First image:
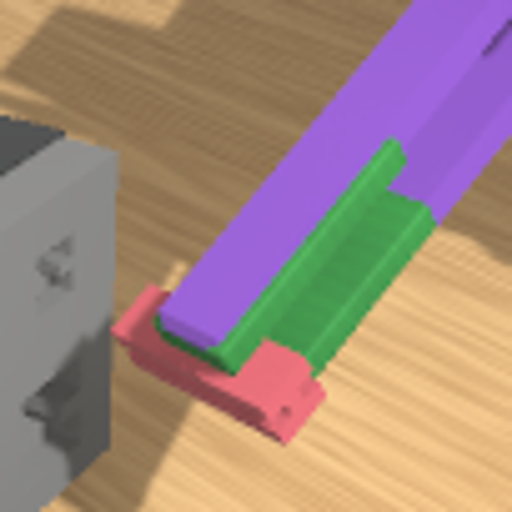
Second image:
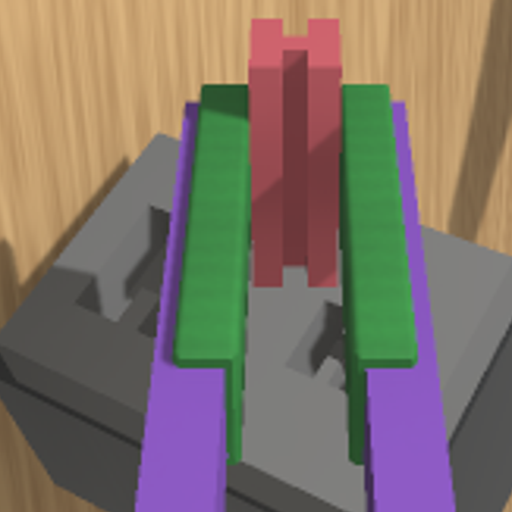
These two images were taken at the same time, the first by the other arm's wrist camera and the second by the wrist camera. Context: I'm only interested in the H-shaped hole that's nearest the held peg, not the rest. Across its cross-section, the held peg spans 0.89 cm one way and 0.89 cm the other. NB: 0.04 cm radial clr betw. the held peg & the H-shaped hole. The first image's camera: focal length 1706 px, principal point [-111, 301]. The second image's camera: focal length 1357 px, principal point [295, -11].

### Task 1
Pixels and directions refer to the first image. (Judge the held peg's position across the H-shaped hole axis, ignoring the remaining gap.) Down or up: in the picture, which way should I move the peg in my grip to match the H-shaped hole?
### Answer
up
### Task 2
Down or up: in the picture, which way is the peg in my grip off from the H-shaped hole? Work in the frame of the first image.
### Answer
down
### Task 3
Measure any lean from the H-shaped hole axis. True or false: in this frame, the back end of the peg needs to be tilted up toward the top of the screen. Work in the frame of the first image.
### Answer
True
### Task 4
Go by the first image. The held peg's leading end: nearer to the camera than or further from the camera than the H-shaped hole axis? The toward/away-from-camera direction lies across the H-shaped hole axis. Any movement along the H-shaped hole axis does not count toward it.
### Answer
further
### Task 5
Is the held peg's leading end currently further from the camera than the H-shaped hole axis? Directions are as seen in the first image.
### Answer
yes
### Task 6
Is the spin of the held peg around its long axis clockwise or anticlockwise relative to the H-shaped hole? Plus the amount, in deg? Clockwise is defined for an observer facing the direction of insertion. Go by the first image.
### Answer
32 degrees anticlockwise
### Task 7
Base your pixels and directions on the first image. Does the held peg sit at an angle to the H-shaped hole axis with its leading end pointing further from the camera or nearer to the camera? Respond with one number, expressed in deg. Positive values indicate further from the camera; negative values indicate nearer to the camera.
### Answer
+15
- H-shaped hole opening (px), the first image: [54, 275]
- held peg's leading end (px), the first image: [143, 325]
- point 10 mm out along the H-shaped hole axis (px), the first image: [115, 294]
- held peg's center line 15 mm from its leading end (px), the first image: [221, 365]
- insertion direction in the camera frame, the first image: [-0.79, -0.28, 0.54]
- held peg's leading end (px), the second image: [295, 259]
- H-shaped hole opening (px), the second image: [340, 347]
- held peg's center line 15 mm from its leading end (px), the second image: [295, 147]
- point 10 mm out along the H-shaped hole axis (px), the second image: [325, 297]
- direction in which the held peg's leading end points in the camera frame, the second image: [0.00, 0.87, 0.50]
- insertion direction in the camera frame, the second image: [0.19, 0.72, 0.66]
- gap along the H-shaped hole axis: 14.8 mm
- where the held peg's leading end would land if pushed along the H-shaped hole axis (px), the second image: [319, 334]
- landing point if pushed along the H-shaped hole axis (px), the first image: [53, 296]
